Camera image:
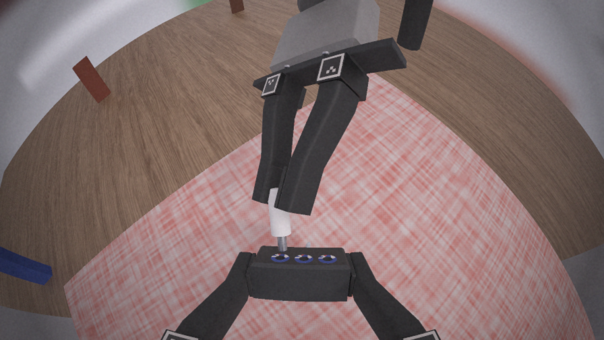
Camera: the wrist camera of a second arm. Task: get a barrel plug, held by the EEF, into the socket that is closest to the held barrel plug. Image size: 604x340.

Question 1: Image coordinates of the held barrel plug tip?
(283, 250)
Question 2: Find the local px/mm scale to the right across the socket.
1.7
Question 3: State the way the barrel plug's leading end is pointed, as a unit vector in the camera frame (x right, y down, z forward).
[0.08, 1.00, 0.05]
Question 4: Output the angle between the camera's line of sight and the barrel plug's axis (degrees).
67
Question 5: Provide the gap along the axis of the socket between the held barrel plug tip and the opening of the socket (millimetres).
2.7
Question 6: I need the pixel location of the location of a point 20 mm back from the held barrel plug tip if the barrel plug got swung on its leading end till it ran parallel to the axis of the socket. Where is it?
(282, 219)
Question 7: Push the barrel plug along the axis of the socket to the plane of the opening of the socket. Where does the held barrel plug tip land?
(283, 254)
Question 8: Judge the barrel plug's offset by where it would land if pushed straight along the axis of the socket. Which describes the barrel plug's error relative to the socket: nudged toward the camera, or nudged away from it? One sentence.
It's nudged away from the camera.
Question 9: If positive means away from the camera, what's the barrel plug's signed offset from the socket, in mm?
+4.2 mm
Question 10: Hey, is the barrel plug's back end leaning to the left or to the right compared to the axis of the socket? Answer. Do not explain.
Left
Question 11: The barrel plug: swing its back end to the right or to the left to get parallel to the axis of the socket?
Right
